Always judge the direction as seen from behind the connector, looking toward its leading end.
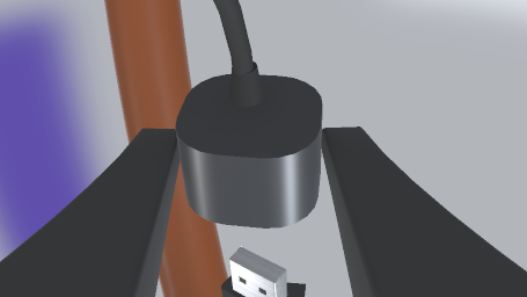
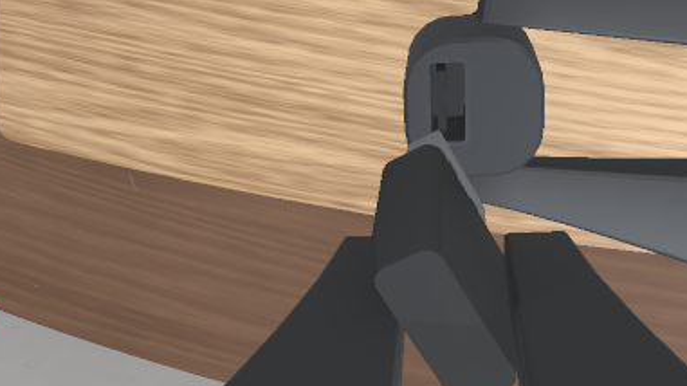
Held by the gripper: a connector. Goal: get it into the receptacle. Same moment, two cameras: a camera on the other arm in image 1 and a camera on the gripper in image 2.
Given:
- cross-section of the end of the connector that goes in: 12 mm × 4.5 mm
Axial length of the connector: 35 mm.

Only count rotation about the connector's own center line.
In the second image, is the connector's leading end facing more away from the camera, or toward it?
away
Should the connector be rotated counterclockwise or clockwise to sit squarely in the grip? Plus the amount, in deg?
27° clockwise
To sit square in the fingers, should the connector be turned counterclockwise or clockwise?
clockwise
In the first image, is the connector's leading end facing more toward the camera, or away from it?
toward
